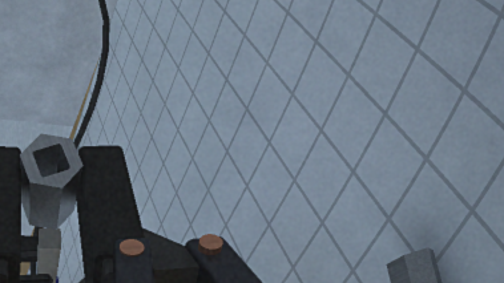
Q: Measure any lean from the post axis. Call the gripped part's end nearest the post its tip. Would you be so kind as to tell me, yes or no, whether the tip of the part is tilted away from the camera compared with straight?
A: Yes

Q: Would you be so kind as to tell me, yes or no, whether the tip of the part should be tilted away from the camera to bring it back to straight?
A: No

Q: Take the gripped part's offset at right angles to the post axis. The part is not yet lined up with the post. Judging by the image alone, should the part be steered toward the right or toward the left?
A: Toward the right

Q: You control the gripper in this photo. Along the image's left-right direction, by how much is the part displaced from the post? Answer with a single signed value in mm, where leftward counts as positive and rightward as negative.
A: +1.4 mm

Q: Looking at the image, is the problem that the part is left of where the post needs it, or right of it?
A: It's left of it.

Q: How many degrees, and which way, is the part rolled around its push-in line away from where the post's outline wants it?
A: 19° counterclockwise.

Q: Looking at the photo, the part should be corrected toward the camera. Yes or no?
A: Yes
